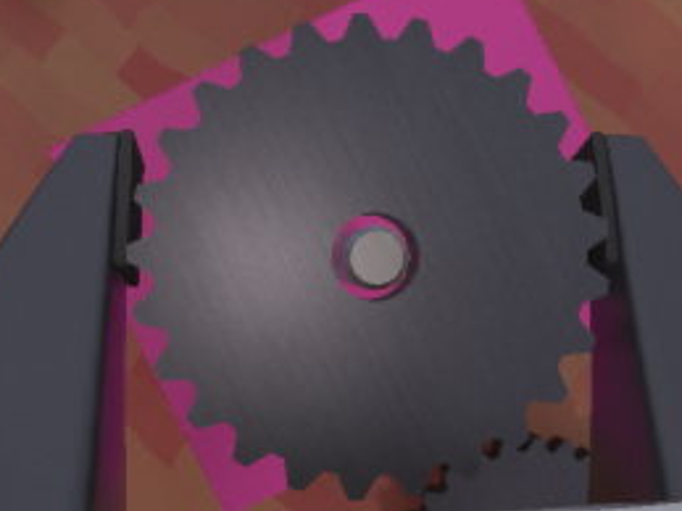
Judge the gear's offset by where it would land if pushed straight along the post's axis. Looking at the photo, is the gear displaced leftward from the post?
Yes
